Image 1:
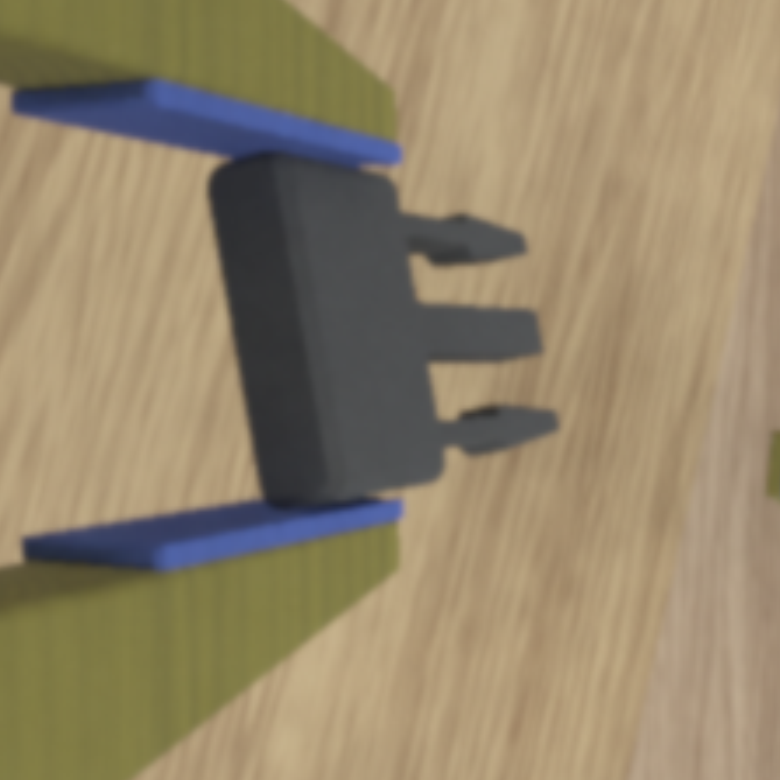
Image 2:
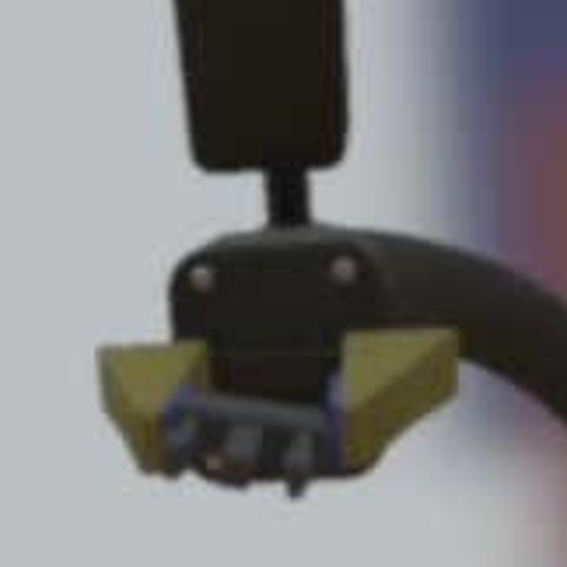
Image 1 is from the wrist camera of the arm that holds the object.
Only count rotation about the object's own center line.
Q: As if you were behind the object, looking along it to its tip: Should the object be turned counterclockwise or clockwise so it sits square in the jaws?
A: Clockwise

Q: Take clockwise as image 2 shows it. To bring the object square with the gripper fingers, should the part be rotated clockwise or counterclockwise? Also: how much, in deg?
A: Counterclockwise, 11 degrees

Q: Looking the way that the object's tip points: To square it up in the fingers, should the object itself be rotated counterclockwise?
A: No
